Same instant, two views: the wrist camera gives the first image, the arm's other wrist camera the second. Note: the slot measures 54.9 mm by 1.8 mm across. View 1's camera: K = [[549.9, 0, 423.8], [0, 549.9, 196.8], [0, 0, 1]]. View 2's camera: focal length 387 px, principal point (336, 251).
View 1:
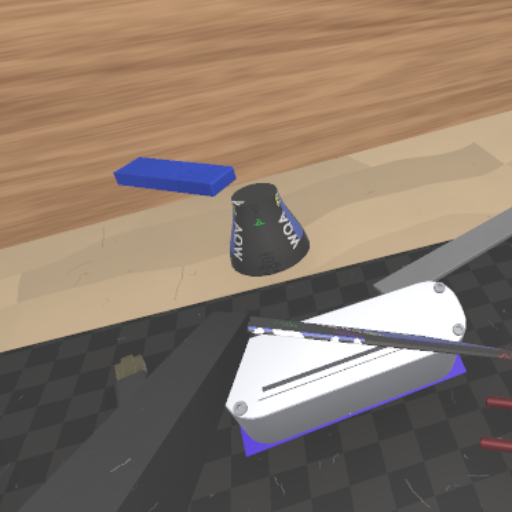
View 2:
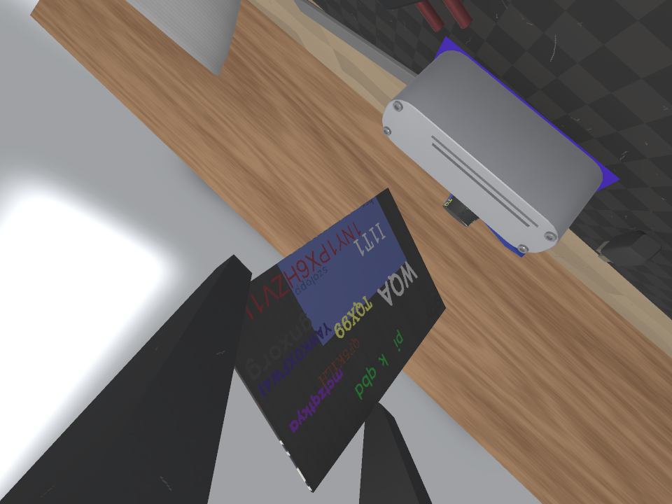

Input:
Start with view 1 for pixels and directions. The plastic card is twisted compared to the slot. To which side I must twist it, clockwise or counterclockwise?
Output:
Counterclockwise

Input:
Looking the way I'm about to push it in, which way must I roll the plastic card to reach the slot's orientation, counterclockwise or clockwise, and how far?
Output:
Counterclockwise, 24°.

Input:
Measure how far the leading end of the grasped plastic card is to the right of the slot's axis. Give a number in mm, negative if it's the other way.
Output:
2.8

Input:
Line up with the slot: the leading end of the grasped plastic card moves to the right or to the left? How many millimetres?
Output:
left, 2.8 mm

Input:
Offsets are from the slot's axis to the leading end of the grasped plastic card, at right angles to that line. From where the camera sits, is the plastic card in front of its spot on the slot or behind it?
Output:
in front

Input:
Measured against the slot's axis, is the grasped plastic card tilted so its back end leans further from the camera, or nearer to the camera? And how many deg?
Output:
nearer, 27°

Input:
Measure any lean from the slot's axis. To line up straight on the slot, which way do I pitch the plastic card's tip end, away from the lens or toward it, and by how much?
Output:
Toward the lens, 27°

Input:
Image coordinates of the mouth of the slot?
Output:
(335, 363)

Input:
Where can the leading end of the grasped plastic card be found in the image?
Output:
(338, 327)

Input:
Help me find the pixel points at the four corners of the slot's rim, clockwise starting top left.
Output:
(263, 386), (401, 337), (403, 342), (264, 391)

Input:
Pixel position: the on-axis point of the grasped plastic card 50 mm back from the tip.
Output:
(373, 336)

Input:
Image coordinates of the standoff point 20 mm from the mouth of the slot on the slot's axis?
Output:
(332, 344)

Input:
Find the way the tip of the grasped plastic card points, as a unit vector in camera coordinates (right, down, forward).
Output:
[-0.30, 0.18, 0.94]

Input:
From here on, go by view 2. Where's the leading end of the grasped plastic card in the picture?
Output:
(417, 249)

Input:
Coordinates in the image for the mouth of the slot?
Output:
(479, 184)

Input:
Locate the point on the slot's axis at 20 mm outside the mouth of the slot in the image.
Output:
(453, 215)

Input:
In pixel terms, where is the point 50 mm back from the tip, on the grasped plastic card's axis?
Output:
(344, 323)

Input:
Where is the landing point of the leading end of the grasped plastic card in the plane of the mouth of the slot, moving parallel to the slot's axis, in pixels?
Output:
(482, 175)

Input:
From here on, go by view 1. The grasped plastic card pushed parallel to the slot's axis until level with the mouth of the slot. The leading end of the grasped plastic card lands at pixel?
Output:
(345, 375)

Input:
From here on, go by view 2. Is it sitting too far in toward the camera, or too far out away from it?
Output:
Too far in toward the camera

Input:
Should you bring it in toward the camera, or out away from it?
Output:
Out away from it
